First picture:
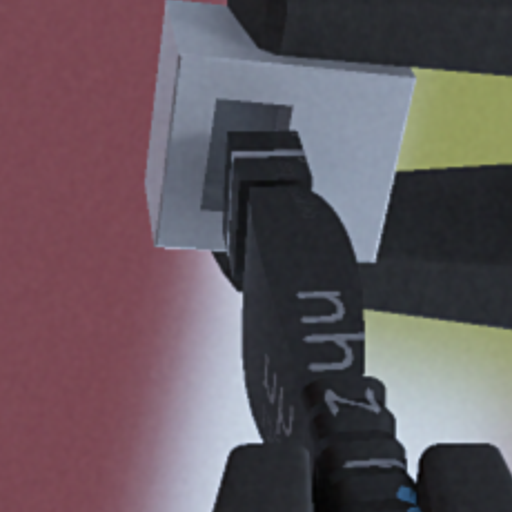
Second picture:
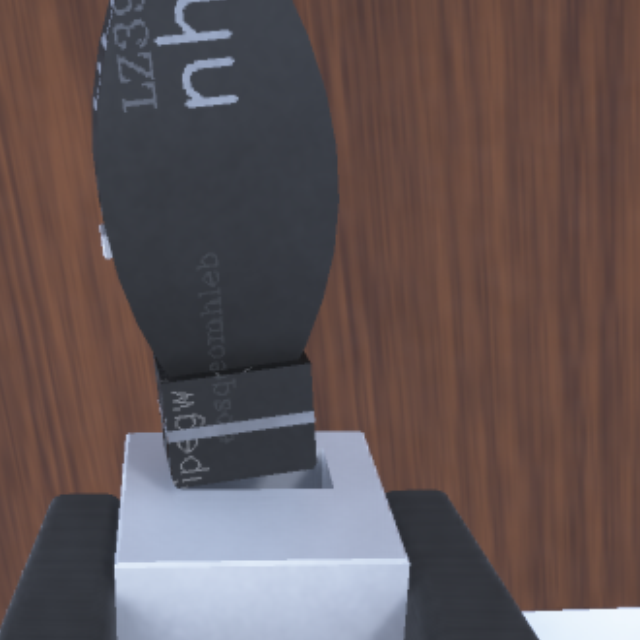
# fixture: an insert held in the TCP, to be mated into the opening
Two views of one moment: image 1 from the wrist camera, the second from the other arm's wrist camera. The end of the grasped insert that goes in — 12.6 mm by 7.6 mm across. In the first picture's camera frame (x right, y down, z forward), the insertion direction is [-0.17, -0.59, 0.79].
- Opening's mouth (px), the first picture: (245, 158)
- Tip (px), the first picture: (258, 178)
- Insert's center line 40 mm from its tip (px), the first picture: (324, 423)
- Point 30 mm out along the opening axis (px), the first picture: (286, 304)
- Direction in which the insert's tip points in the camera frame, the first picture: [-0.19, -0.66, 0.73]
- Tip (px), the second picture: (239, 460)
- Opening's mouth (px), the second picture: (255, 468)
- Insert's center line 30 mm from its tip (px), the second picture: (208, 121)
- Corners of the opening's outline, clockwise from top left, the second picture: (180, 450), (323, 449), (334, 488), (181, 490)
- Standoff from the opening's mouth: 1 mm
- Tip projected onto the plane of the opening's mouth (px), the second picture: (239, 475)
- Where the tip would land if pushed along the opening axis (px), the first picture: (256, 172)

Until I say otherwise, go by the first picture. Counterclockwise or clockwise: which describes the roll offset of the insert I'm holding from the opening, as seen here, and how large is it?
Counterclockwise, 6°.

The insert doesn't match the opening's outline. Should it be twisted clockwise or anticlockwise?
clockwise

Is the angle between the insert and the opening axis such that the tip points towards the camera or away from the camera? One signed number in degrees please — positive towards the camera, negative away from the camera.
6

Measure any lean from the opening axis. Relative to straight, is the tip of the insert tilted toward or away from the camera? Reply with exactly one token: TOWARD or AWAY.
TOWARD

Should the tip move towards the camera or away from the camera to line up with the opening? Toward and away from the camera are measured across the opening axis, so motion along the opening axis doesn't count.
Towards

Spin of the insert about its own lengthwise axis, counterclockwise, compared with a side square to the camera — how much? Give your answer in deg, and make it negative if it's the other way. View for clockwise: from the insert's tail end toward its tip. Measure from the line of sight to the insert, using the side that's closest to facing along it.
-16

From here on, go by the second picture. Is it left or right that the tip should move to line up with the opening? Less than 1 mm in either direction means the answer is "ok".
Right

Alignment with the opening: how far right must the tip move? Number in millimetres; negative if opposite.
1
